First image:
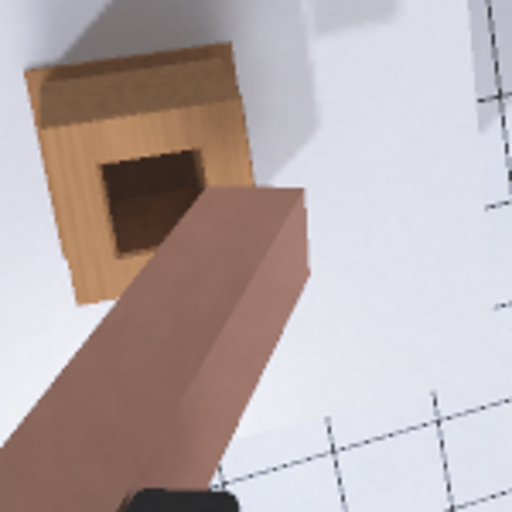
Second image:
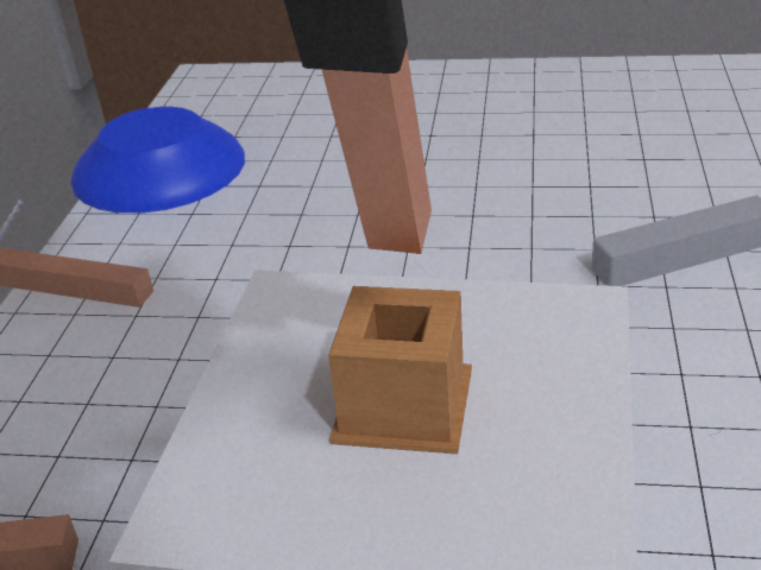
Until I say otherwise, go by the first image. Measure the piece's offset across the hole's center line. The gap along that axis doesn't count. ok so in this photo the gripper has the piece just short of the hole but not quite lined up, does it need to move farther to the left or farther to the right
farther to the left
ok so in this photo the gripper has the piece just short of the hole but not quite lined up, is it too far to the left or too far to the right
too far to the right
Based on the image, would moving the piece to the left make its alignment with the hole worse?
No
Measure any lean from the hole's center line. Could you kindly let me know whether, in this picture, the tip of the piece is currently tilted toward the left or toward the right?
The tip is tilted toward the right.
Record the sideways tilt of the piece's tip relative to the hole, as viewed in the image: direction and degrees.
Right, 22°
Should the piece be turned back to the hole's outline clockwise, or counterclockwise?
counterclockwise
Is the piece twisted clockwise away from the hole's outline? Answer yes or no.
Yes
